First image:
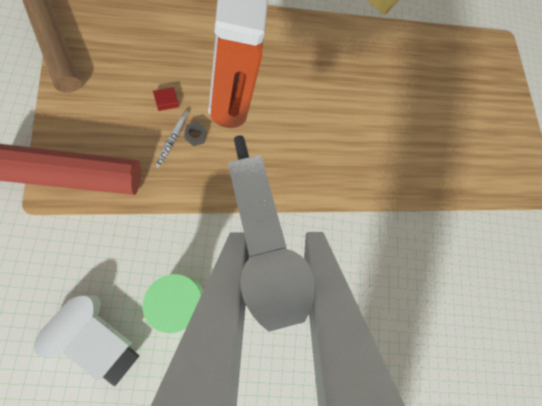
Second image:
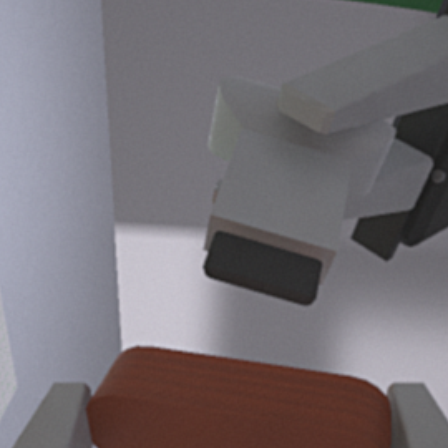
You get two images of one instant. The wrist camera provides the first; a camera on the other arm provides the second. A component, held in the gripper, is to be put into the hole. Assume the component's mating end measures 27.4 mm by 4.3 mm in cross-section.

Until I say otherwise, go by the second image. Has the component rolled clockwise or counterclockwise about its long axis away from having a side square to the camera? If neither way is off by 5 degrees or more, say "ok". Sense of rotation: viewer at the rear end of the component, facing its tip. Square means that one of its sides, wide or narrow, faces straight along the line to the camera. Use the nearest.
ok

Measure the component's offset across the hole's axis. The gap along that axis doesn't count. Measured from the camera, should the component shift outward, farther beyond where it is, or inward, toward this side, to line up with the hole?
Outward

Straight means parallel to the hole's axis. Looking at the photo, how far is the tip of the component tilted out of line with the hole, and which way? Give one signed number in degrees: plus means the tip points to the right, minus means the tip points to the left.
5°

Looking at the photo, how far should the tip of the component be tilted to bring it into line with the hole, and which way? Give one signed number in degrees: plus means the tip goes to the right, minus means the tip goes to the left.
-5°

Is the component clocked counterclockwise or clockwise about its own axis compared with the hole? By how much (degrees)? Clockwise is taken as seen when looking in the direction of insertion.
Counterclockwise, 14 degrees

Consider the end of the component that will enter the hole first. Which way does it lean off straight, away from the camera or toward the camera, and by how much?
Away from the camera, 14°

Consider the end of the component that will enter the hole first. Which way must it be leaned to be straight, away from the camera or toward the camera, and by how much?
Toward the camera, 14°
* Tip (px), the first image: (241, 152)
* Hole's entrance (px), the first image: (236, 95)
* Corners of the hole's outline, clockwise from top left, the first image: (235, 70), (247, 73), (238, 116), (227, 115)
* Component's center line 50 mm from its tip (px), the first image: (270, 268)
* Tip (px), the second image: (258, 286)
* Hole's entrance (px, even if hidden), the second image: (233, 382)
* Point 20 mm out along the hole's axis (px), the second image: (255, 324)
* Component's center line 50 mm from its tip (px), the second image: (293, 156)
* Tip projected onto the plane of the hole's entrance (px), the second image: (227, 366)
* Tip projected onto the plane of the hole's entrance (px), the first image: (244, 99)

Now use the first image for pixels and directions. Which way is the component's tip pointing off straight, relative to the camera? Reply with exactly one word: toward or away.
toward
